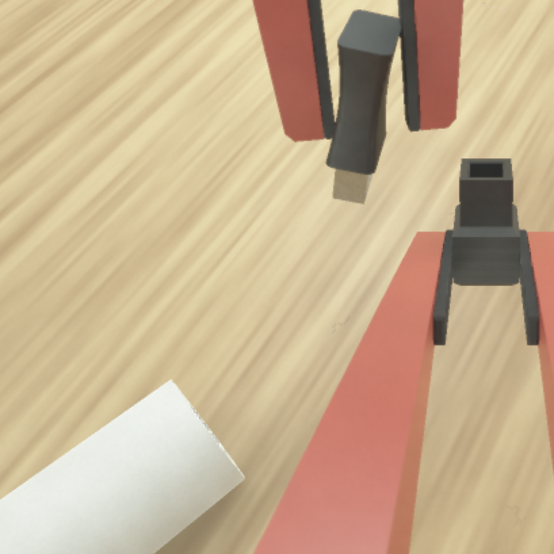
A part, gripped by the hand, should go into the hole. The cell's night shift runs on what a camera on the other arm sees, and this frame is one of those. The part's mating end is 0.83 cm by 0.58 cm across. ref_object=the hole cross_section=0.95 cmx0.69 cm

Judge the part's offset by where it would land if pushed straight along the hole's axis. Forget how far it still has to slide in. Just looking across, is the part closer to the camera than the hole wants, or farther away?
closer

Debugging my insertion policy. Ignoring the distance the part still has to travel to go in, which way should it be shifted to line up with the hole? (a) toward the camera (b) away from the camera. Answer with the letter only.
b

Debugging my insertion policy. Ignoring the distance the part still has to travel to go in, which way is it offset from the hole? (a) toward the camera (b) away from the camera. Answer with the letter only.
a

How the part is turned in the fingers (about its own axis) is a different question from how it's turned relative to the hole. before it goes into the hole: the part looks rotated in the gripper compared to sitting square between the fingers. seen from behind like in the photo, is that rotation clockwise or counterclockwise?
clockwise

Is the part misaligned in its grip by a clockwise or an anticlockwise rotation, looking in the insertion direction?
Clockwise

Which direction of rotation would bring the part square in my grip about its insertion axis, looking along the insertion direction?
Counterclockwise

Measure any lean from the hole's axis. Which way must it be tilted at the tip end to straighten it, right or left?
right

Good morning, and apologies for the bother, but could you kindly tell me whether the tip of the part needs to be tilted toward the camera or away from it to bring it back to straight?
Toward

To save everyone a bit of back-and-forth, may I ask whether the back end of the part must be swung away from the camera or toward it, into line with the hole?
Away

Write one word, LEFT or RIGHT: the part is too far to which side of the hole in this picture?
LEFT
